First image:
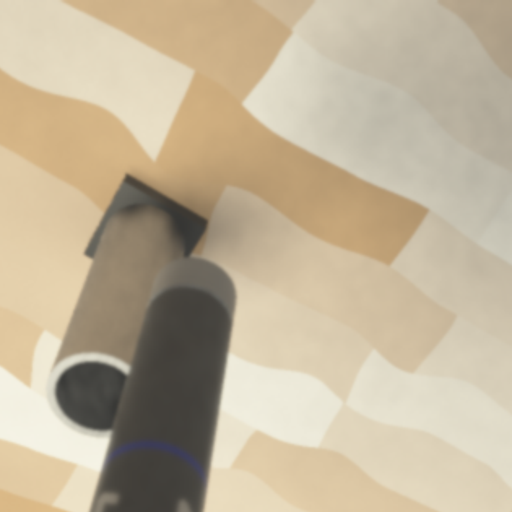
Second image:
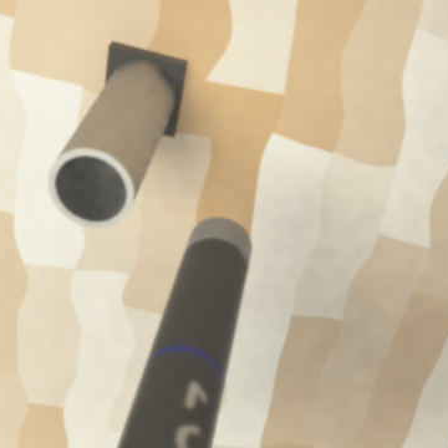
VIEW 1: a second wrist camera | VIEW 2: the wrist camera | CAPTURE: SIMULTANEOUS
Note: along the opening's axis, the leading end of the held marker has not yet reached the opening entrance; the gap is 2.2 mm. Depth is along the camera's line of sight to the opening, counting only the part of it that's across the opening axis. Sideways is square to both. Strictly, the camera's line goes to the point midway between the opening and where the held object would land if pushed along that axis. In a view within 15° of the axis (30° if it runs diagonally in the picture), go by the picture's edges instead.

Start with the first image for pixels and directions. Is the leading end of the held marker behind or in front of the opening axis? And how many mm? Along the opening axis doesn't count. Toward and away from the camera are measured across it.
26 mm in front
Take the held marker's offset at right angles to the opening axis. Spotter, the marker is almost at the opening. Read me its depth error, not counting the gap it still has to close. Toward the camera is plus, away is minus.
+26 mm
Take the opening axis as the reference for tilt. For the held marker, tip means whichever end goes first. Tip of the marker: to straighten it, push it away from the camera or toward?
Away
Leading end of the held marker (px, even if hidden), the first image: x=195, y=292
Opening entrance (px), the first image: x=97, y=396
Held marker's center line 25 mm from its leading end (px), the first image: x=176, y=379
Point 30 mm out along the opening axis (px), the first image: x=64, y=505
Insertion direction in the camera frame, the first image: [-0.02, -0.62, 0.79]
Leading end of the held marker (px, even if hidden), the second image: x=221, y=243
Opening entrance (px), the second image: x=91, y=189
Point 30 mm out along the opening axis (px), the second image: x=53, y=260
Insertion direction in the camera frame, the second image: [-0.01, -0.60, 0.80]
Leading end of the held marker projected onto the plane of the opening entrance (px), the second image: x=222, y=239
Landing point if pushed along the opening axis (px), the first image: x=196, y=285
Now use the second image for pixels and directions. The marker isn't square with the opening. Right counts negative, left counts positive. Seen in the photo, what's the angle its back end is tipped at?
2°
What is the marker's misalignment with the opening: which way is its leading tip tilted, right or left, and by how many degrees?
Right, 2 degrees
